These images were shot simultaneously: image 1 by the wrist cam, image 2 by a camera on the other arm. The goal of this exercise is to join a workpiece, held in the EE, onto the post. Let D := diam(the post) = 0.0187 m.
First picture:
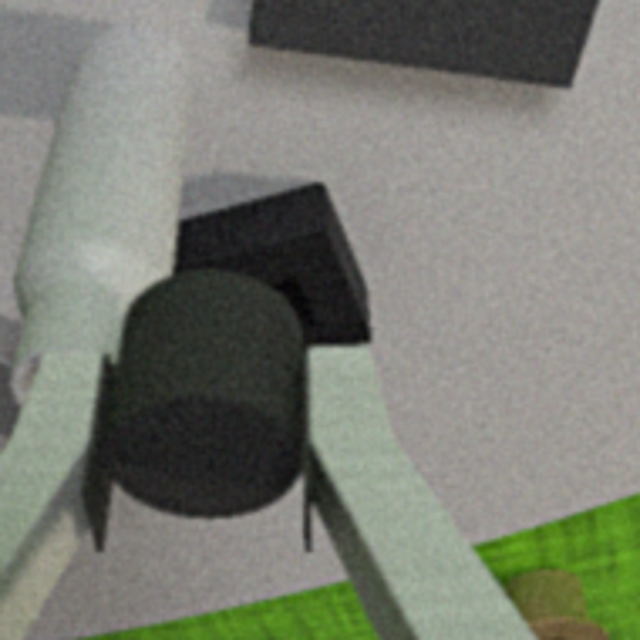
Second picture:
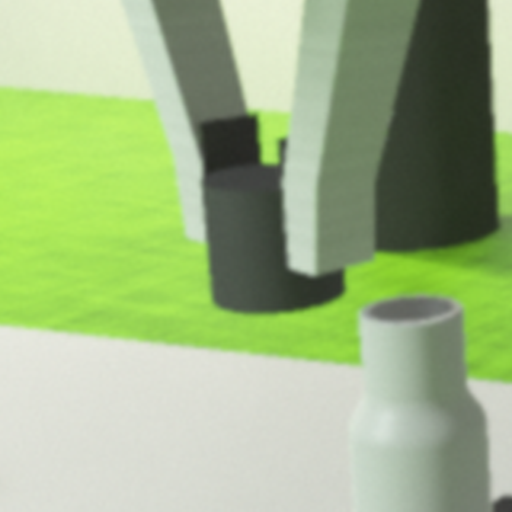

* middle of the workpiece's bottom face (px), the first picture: [211, 334]
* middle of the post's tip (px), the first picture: [72, 393]
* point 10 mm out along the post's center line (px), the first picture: [62, 444]
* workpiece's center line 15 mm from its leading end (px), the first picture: [205, 416]
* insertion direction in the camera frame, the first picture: [0.05, -0.53, 0.84]
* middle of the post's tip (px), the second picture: [411, 309]
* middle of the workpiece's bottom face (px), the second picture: [279, 295]
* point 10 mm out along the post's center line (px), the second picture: [408, 255]
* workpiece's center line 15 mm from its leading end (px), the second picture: [273, 216]
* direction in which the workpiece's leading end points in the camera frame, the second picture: [0.03, 0.97, 0.24]
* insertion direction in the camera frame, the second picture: [0.02, 0.97, 0.24]
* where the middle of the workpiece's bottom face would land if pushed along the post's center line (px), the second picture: [280, 303]
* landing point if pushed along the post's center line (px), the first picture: [211, 327]

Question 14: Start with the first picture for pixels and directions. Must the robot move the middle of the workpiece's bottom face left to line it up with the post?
yes

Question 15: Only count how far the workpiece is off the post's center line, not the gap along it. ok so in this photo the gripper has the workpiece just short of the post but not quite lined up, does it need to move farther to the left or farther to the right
farther to the left

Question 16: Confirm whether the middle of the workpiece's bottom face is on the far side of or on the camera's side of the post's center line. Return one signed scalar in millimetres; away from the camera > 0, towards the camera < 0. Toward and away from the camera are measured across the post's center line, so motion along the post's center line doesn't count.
-18

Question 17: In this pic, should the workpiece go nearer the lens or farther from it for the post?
Farther
